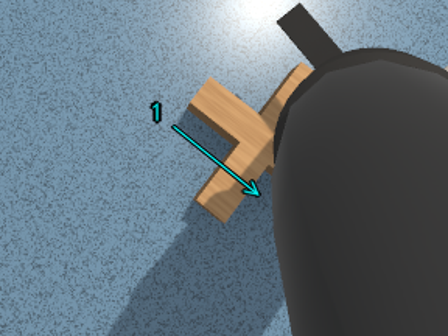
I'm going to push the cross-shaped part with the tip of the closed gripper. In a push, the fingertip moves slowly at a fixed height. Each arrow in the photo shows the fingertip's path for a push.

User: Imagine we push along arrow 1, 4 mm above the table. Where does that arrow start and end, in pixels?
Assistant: From (173, 126) to (257, 194)

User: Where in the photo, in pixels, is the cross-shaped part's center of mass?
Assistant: (259, 141)

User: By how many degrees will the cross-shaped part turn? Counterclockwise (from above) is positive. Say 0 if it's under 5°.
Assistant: 35
